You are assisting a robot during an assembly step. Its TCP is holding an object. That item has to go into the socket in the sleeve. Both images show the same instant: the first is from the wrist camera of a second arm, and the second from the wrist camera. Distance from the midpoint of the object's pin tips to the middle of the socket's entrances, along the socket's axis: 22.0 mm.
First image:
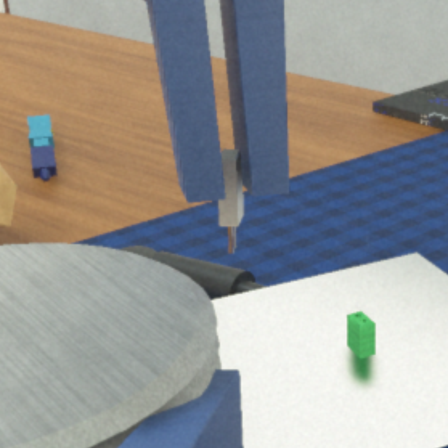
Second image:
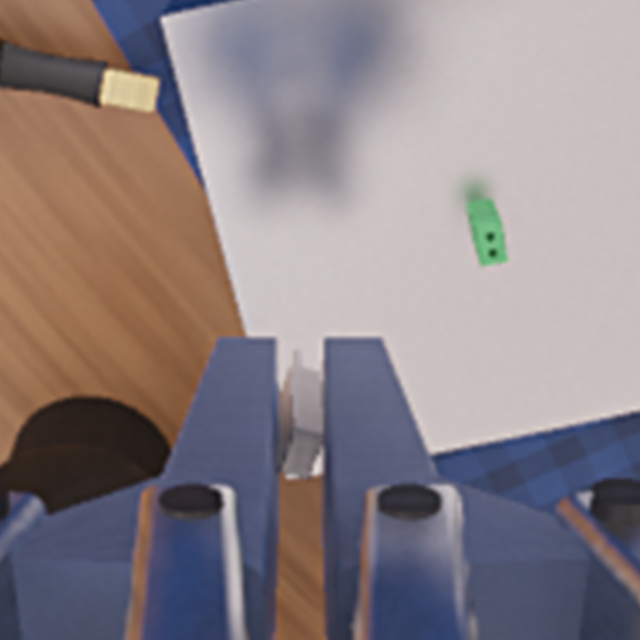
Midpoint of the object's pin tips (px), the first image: (232, 249)
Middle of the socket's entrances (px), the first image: (360, 317)
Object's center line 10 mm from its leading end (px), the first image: (231, 201)
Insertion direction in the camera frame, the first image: [-0.02, 0.89, 0.45]
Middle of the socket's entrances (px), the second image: (491, 245)
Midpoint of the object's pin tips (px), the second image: (294, 361)
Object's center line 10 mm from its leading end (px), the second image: (298, 406)
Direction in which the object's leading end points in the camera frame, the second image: [-0.04, -0.40, 0.91]
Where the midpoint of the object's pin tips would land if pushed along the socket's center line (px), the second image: (295, 278)
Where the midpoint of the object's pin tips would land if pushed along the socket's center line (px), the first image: (240, 347)
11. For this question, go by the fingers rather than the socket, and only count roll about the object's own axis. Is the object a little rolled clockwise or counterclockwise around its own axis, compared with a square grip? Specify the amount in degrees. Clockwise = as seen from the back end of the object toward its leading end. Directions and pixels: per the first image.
Can't tell exactly from this view: somewhere between 25° clockwise and 8° counterclockwise. A closer look or another angle would help.
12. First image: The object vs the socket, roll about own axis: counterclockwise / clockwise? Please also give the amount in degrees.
Hard to tell from this view: somewhere between 34° clockwise and 1° clockwise. I'd look again from closer, or from another side.
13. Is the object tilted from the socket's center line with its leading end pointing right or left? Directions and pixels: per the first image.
Left
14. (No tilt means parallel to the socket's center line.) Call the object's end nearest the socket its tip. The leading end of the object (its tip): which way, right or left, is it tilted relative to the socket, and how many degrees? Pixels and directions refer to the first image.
Left, 2°
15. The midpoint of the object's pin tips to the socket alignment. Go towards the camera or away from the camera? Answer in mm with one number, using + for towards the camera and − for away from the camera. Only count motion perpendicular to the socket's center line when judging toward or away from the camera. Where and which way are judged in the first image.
-9.8
